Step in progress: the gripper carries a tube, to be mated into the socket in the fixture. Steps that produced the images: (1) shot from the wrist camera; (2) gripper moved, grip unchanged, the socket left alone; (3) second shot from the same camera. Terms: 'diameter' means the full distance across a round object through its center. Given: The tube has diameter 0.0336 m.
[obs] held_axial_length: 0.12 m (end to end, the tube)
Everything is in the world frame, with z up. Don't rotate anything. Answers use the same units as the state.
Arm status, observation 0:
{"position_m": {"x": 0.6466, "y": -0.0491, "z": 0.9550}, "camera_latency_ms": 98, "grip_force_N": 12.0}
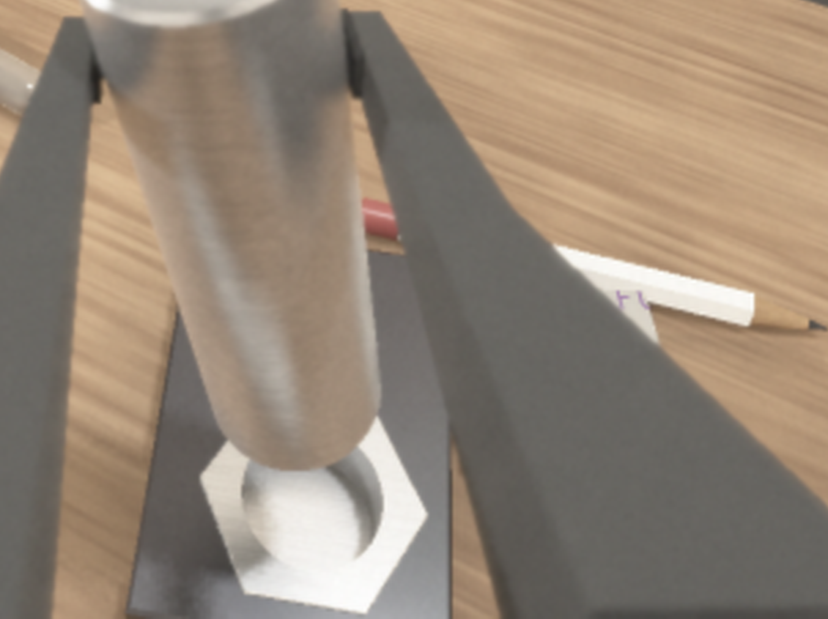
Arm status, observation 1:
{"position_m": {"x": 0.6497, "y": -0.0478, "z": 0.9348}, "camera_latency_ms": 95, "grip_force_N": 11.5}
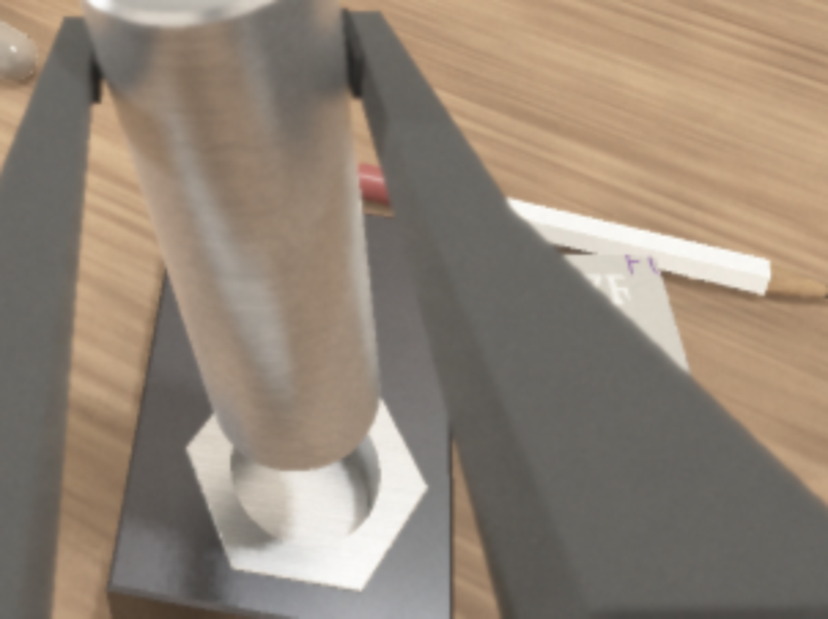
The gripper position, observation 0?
{"x": 0.6466, "y": -0.0491, "z": 0.9550}

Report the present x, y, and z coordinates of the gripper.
{"x": 0.6497, "y": -0.0478, "z": 0.9348}
